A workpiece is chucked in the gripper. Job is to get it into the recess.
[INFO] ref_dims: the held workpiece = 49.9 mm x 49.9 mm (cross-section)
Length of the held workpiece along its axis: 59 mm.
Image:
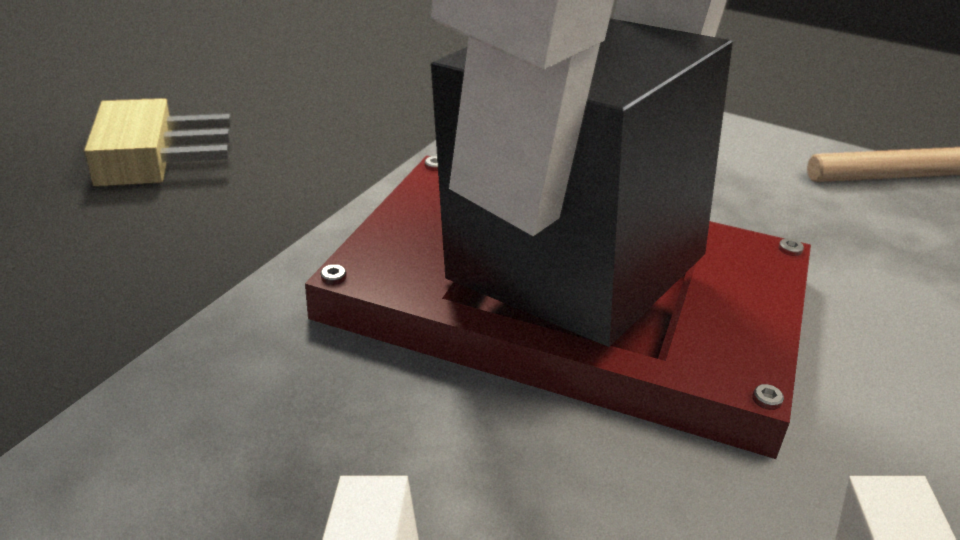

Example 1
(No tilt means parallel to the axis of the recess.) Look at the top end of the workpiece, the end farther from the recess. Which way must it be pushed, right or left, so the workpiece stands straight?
Right
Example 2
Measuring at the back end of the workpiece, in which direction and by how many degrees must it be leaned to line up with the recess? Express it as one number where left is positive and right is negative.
-5°
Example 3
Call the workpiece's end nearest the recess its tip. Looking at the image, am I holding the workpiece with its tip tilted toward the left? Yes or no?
No
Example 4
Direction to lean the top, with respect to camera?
Toward the camera.
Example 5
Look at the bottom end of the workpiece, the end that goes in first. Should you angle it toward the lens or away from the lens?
away
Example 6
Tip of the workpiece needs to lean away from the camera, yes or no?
Yes
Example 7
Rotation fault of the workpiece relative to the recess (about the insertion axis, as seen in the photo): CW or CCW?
CW
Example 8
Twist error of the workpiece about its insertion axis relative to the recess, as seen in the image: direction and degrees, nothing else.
clockwise 17°
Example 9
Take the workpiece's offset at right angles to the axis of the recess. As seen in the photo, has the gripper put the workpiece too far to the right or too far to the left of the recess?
It has put it too far to the left.
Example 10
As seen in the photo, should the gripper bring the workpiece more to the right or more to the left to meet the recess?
It should bring it more to the right.
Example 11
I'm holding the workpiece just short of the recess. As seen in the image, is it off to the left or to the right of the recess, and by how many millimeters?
To the left, 1.1 mm
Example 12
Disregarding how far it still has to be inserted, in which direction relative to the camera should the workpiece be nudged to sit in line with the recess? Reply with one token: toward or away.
away
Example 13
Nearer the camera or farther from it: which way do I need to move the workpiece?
Farther from it.
